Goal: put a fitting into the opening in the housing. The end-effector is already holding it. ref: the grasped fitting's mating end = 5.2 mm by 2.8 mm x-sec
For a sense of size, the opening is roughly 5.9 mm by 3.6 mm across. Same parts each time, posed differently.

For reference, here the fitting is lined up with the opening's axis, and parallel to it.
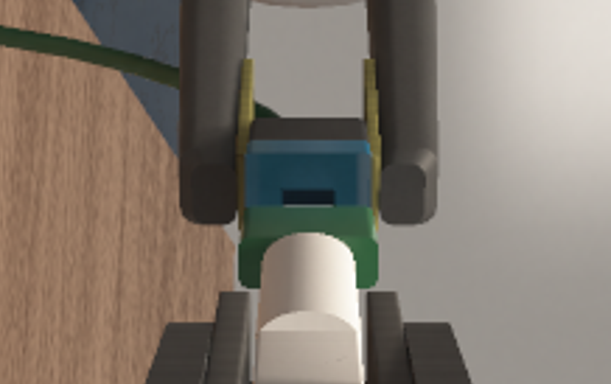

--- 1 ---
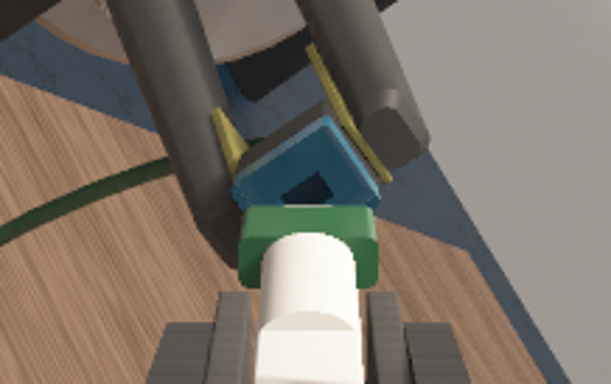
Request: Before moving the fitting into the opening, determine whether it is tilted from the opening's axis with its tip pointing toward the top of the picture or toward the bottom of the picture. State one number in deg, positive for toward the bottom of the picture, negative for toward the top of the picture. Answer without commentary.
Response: -1
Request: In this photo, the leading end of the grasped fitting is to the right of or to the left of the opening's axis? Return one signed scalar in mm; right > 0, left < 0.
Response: +1
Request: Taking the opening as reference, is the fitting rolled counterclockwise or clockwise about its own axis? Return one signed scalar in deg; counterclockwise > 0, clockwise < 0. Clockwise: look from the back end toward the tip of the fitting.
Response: -34
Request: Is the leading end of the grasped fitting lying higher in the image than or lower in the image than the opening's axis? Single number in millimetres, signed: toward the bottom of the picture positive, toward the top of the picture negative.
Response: -1
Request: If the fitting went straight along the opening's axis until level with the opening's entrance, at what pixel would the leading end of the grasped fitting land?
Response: (309, 185)
